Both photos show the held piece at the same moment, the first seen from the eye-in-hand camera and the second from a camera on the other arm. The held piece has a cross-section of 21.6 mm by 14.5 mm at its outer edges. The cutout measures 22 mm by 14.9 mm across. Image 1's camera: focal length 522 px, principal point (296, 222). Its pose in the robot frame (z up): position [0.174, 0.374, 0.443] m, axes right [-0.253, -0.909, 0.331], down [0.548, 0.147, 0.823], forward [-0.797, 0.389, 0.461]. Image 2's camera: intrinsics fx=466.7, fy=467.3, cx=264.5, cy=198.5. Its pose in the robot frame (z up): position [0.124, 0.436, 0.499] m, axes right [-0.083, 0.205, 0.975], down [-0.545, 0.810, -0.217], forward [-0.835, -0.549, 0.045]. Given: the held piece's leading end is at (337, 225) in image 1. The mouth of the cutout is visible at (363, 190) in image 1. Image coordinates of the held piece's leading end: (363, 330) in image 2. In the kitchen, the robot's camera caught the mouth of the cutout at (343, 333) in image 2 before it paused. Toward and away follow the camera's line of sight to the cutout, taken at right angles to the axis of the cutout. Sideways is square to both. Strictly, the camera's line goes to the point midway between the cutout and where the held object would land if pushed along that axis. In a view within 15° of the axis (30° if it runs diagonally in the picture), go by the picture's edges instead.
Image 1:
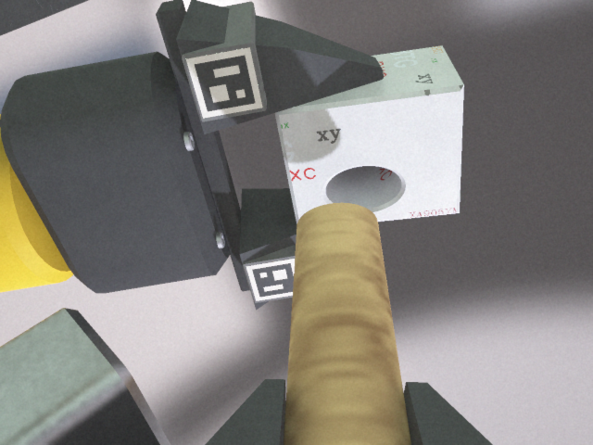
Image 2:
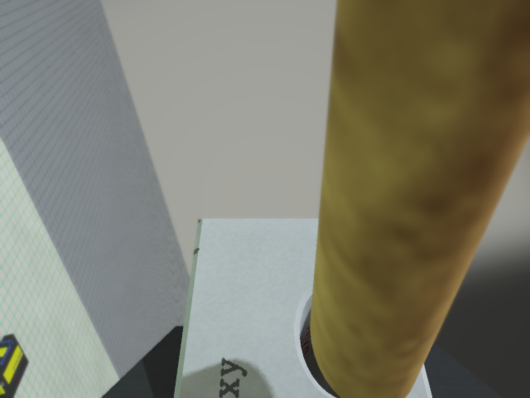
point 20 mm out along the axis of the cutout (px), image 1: (369, 233)
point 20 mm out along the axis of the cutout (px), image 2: (360, 260)
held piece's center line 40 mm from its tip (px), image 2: (430, 56)
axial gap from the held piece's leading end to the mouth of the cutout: 15 mm
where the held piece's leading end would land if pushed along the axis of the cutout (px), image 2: (349, 379)
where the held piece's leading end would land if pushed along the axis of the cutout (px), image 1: (335, 193)

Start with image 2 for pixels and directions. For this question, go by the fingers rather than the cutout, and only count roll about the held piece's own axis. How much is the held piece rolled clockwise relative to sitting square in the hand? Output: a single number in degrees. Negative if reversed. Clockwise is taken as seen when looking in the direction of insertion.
-6

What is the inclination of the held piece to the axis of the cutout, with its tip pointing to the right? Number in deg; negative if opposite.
+1

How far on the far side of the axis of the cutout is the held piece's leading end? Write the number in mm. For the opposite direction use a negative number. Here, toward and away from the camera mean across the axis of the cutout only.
-8

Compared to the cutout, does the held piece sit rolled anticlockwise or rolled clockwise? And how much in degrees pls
clockwise, 2°

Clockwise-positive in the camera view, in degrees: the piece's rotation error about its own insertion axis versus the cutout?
2°

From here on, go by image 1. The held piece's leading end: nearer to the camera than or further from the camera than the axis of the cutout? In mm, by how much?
0 mm

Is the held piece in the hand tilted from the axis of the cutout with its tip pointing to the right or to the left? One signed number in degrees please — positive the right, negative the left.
0
